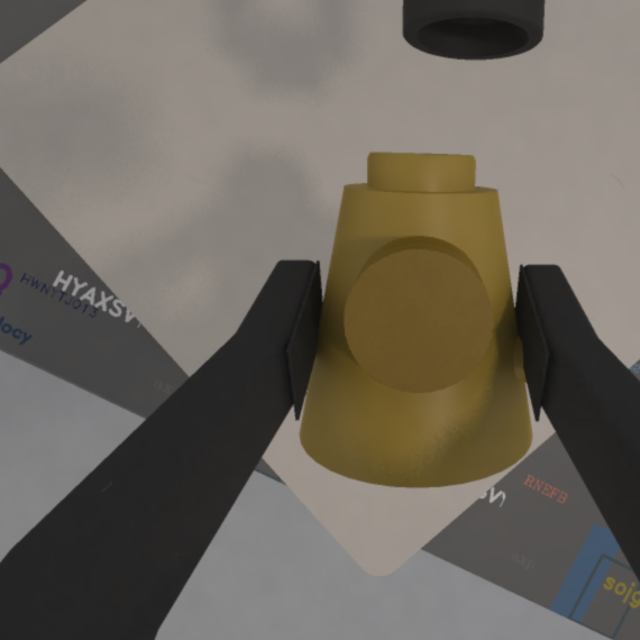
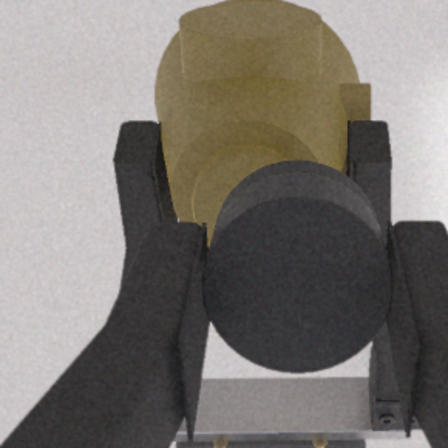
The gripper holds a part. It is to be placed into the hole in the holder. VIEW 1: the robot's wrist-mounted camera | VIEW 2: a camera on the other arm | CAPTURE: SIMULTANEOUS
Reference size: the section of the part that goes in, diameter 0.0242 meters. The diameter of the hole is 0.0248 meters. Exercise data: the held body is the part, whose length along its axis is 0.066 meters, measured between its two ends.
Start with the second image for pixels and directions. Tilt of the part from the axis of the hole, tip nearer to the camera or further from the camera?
further
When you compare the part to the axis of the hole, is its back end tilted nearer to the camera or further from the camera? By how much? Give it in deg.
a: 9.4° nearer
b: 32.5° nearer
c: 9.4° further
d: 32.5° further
a
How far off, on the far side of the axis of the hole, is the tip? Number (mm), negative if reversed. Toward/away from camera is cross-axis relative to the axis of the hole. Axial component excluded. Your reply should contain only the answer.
2.6
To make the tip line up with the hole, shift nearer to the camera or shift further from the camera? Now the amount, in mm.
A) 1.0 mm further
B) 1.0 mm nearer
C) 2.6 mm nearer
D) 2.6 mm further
C
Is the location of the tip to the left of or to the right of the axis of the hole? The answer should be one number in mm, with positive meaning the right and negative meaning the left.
-10.4
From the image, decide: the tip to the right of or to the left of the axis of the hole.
left
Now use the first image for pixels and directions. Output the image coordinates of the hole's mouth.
(472, 38)
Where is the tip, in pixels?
(422, 153)
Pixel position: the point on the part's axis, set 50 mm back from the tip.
(418, 365)
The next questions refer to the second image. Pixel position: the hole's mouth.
(297, 241)
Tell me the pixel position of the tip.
(247, 210)
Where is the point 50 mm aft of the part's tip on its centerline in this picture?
(256, 125)
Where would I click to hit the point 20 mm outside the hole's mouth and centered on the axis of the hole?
(297, 209)
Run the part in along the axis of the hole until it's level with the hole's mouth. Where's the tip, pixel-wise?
(240, 249)
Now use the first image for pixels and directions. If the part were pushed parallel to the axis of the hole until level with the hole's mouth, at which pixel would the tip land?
(424, 34)
